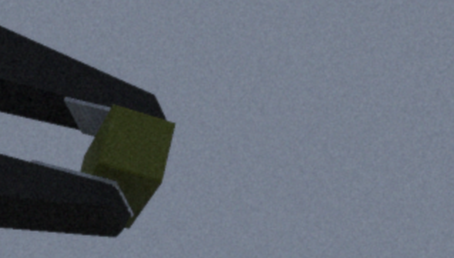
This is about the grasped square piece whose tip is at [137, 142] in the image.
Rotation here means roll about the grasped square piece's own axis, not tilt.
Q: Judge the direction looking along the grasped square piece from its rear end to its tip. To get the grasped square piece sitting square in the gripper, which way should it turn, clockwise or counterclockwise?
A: Counterclockwise
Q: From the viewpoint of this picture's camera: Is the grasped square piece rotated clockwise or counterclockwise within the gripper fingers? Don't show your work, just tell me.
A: Counterclockwise
